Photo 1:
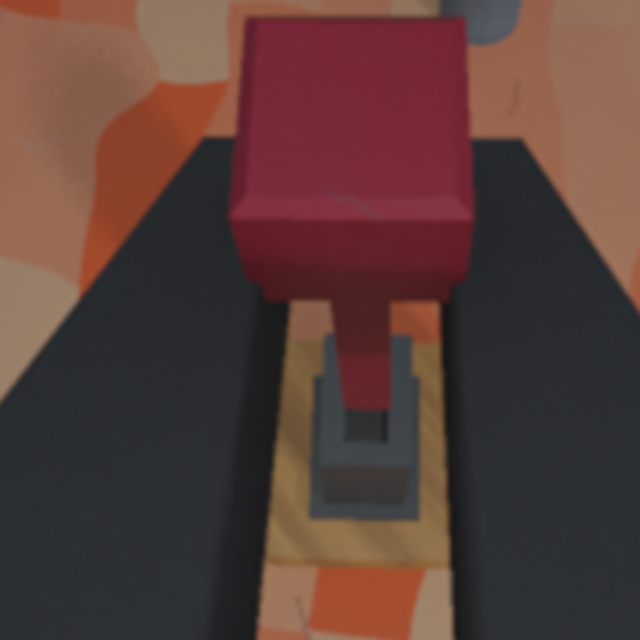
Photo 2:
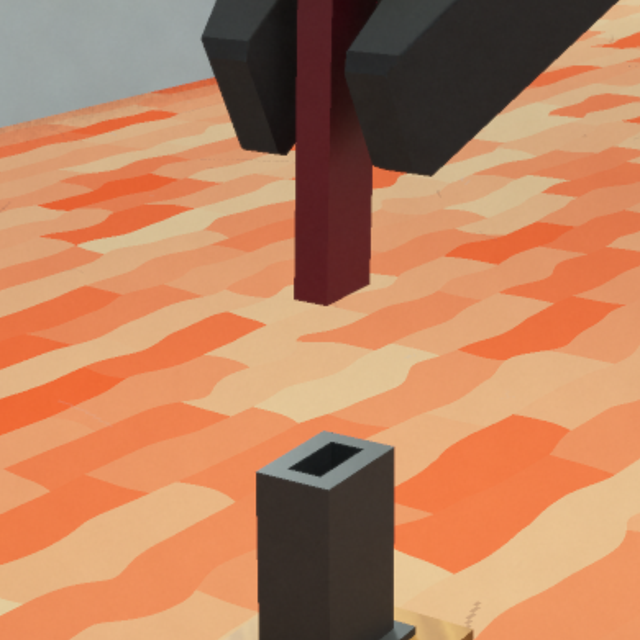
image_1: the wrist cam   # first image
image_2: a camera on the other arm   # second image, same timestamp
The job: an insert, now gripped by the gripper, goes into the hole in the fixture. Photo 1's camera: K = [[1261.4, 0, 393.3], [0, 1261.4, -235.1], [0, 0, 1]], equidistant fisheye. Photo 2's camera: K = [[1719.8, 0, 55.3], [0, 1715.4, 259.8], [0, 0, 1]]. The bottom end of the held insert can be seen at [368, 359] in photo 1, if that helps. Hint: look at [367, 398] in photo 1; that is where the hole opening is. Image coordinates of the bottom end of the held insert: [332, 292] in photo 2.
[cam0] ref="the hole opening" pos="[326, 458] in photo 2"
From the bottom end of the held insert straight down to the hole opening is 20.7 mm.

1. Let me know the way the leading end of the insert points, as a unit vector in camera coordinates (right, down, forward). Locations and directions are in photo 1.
[0.00, 0.69, 0.72]
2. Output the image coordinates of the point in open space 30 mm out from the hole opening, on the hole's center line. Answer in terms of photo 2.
[324, 219]
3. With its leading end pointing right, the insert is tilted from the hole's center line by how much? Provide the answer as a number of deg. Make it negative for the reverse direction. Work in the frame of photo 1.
+1
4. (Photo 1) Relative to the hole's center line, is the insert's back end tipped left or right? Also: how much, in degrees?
left, 1 degree
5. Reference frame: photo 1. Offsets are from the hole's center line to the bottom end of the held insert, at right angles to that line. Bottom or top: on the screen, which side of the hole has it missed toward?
bottom
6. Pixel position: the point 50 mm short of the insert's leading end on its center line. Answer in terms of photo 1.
[353, 125]
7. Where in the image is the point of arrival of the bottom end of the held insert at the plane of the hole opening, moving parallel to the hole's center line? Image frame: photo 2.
[333, 454]
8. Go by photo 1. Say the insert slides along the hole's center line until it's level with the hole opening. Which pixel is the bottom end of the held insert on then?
[366, 412]
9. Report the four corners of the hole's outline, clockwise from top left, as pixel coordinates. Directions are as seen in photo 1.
[347, 355], [388, 356], [387, 442], [345, 441]
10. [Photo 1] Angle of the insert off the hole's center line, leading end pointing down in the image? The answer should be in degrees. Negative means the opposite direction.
0
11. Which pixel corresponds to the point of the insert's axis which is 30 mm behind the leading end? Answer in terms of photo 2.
[337, 40]
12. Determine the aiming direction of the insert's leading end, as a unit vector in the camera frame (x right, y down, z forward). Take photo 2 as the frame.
[0.03, 0.96, 0.29]
